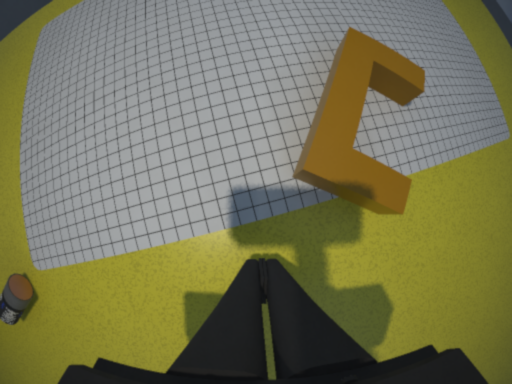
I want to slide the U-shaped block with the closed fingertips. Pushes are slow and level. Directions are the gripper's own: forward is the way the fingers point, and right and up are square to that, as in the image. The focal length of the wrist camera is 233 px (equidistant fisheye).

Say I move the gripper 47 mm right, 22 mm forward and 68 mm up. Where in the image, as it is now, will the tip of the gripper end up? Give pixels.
(346, 134)

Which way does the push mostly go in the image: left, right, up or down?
up

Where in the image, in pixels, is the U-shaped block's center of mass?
(360, 110)

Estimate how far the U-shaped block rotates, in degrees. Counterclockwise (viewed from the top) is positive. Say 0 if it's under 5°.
0

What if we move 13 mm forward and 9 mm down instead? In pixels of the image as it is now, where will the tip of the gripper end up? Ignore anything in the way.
(259, 272)

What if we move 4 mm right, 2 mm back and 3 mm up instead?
(269, 266)
